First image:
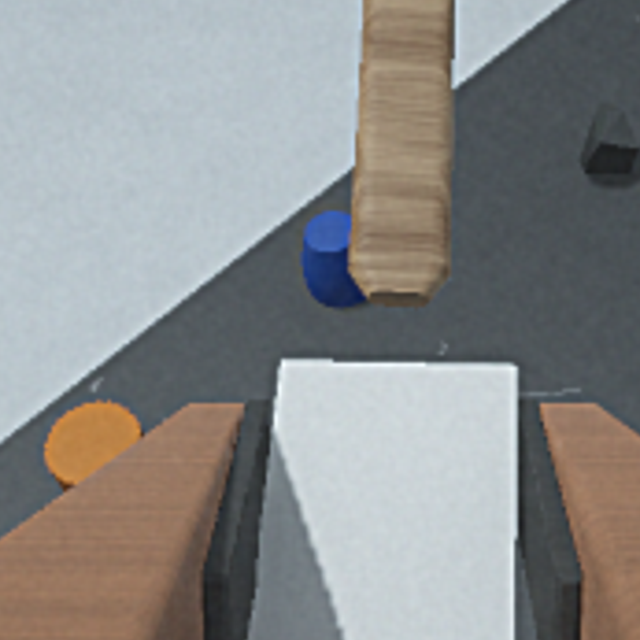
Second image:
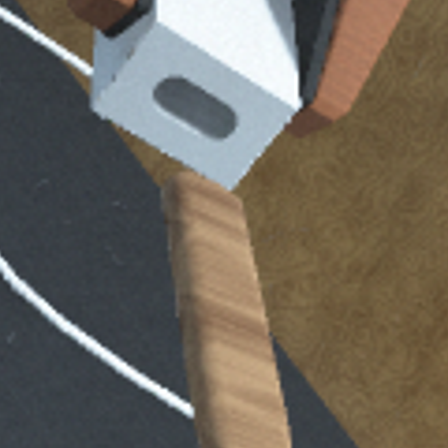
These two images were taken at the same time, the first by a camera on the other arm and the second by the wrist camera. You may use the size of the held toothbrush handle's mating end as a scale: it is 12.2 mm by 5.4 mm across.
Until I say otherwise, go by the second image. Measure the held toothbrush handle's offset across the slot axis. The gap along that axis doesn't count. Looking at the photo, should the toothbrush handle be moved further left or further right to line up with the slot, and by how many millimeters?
Further left, 0.7 mm

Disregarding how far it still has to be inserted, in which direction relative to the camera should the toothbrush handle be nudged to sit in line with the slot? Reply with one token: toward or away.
toward

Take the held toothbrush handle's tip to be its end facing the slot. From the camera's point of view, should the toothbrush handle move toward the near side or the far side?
Toward the near side.

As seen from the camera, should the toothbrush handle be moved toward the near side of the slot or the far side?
near

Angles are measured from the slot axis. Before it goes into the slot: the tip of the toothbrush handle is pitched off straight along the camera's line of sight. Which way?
Away from the lens

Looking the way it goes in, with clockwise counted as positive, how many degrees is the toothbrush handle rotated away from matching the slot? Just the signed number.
-6

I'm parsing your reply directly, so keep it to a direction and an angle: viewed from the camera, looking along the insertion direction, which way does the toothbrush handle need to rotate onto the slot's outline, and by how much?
clockwise 6°

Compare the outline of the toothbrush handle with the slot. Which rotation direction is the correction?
Clockwise

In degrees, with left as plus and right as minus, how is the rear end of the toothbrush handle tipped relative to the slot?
-5°

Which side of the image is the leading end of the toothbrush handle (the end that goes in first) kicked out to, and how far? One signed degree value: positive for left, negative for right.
5°
